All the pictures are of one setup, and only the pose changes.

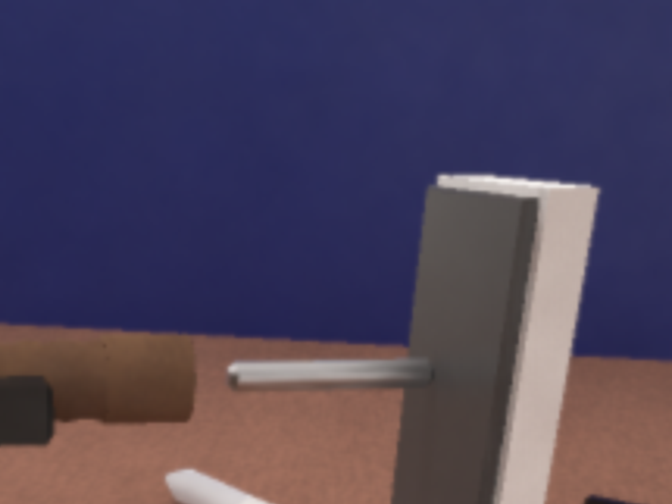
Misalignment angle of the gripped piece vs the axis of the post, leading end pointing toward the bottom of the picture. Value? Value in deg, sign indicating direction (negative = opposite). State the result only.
0.0

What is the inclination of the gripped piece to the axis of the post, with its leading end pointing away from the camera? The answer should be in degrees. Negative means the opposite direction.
0.0

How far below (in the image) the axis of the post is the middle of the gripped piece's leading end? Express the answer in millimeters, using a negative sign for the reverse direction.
0.0
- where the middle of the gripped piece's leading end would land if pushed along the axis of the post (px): [227, 377]
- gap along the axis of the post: 8.3 mm

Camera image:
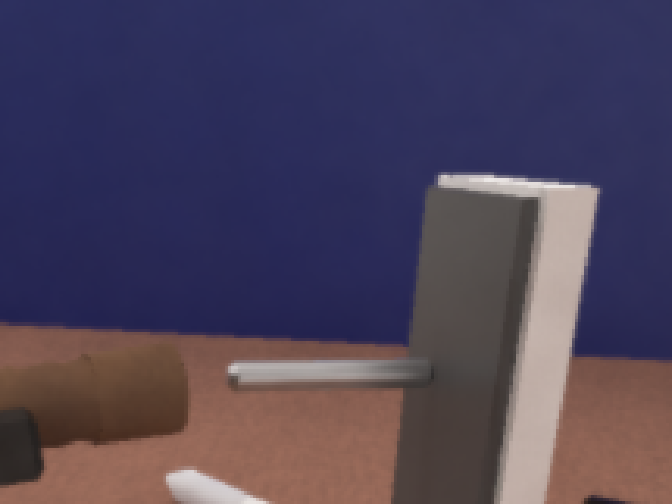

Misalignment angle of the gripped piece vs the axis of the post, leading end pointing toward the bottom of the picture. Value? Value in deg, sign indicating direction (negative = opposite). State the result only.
-6.1

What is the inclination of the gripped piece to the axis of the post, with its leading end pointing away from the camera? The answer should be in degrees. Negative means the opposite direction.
5.7

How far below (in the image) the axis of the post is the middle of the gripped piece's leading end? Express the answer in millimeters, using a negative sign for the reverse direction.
1.8
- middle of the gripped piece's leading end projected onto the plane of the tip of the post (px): [237, 386]
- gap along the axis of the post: 12.4 mm

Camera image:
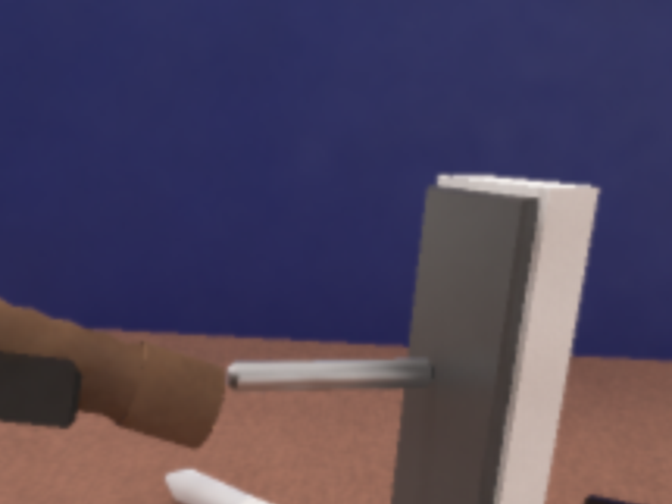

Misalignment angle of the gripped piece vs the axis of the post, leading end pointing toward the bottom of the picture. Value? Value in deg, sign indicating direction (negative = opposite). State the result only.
17.9

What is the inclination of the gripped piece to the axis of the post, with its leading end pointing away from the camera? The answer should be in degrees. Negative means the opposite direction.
4.2

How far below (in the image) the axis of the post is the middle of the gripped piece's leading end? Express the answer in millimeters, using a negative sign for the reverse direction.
6.1
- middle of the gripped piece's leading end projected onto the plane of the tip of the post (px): [226, 408]
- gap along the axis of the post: 3.8 mm

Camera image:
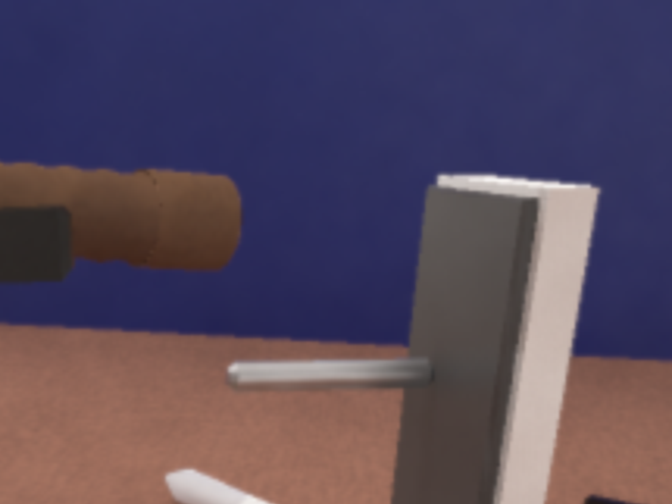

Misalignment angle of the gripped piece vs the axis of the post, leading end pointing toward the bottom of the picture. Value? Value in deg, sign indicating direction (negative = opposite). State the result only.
2.1

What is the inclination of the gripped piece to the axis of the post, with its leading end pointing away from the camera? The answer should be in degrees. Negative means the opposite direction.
17.6

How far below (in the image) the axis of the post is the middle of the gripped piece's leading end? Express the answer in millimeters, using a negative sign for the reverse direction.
-29.3
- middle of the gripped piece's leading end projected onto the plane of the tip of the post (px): [235, 224]
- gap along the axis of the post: 3.4 mm

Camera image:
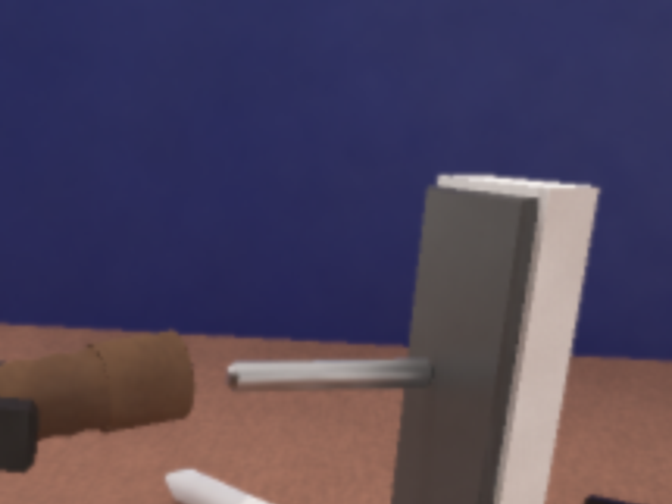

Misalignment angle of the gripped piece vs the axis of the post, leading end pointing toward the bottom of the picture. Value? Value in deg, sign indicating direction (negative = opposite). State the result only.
-8.2

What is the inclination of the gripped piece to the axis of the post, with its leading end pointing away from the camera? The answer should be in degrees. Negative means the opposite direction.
9.3

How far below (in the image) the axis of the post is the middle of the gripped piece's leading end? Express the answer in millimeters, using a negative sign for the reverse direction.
-0.8
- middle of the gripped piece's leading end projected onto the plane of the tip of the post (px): [229, 373]
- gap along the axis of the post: 10.5 mm

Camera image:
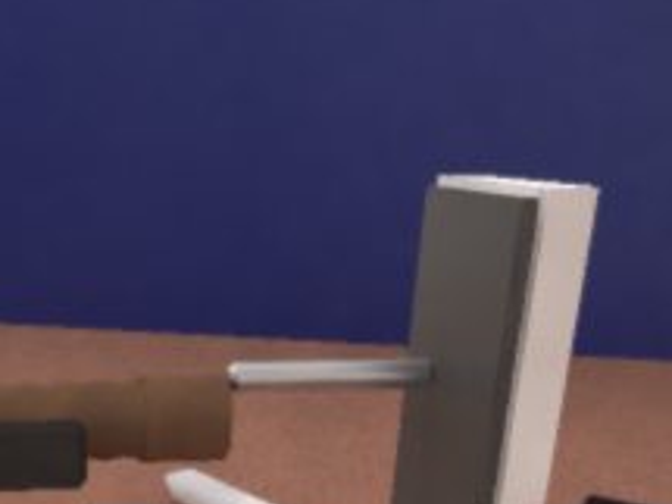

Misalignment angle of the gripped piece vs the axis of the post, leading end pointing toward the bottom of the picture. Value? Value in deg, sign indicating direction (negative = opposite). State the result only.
0.0

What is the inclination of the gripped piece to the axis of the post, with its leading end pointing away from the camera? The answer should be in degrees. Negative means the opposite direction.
0.7

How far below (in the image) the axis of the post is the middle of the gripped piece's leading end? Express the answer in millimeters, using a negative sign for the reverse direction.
8.0
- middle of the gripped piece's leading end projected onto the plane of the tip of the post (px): [225, 417]
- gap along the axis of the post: 0.6 mm

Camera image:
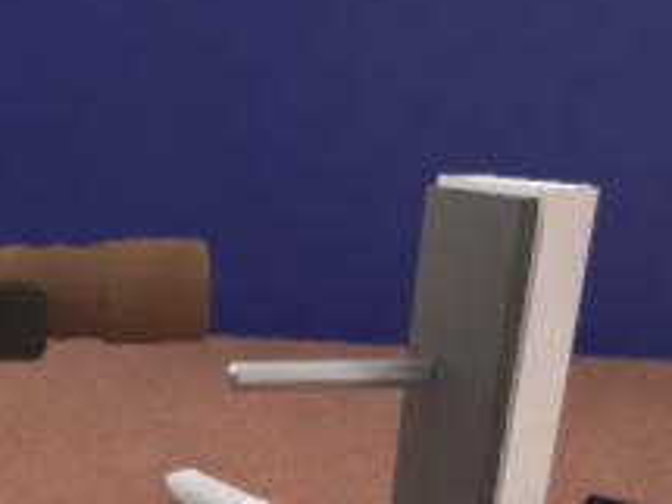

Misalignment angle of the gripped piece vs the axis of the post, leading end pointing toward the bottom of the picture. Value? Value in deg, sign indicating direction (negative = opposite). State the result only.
0.1

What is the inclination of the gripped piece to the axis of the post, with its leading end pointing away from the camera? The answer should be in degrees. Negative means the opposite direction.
-2.9

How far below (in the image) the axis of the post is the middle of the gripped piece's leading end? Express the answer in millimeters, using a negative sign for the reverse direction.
-15.8
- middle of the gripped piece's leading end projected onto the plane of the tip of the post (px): [263, 291]
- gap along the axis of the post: 11.2 mm
